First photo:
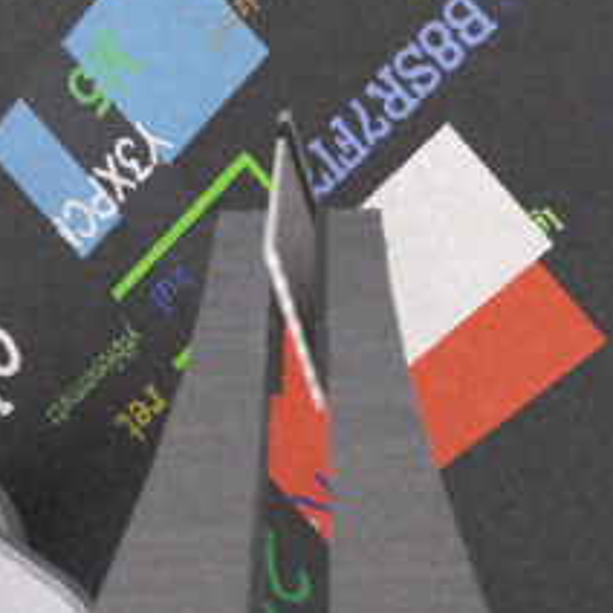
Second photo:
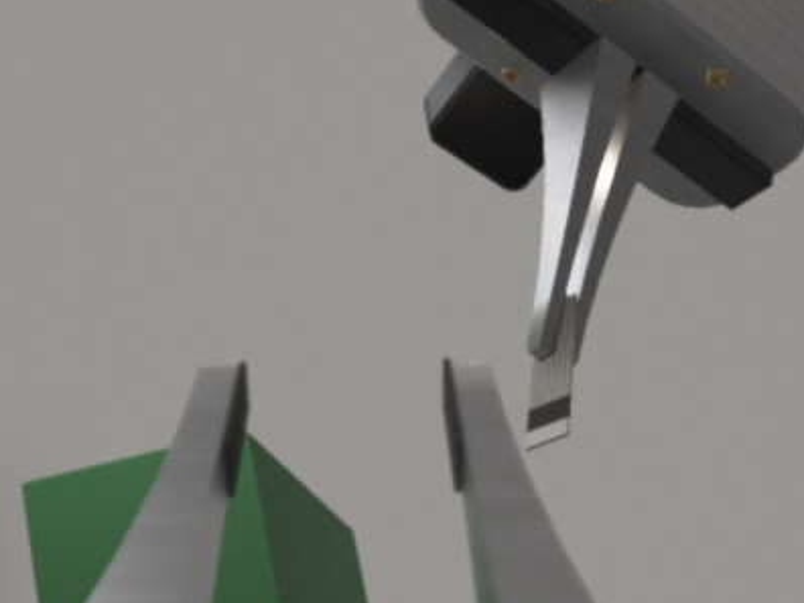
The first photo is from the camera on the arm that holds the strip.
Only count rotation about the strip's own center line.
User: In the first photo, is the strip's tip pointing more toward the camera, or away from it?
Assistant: Away
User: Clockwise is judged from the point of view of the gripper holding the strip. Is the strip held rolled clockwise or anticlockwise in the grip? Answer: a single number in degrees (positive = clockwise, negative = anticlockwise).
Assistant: -16
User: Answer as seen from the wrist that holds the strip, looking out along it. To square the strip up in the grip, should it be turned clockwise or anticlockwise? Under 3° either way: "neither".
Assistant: Clockwise
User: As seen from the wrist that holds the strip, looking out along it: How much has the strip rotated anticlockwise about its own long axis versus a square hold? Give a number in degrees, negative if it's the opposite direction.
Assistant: 16
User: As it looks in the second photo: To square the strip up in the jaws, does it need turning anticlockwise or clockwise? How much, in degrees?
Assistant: Anticlockwise, 16°
